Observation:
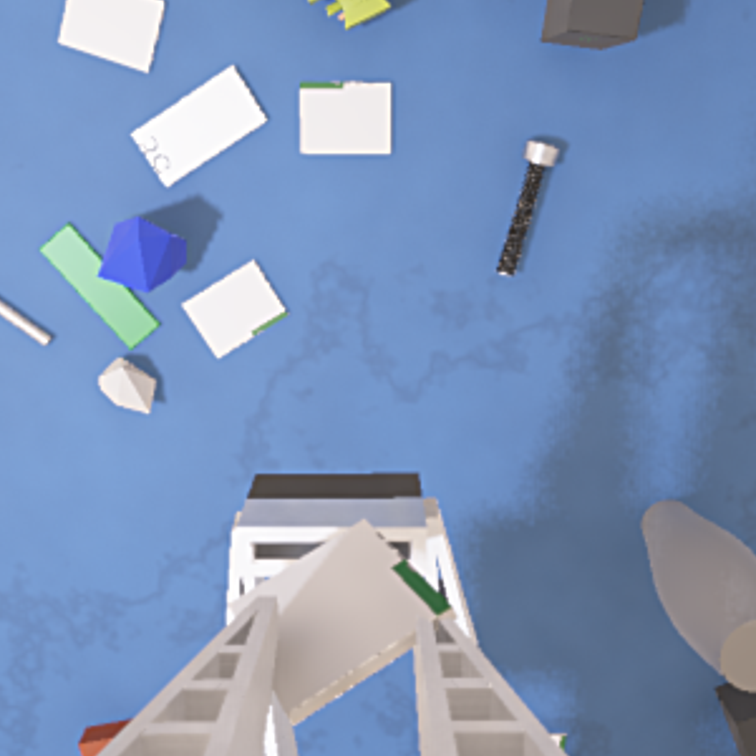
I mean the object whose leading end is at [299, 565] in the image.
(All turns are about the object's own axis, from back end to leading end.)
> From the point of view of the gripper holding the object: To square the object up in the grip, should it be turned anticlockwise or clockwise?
clockwise

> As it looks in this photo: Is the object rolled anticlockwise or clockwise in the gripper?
anticlockwise

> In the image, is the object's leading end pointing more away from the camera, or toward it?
away
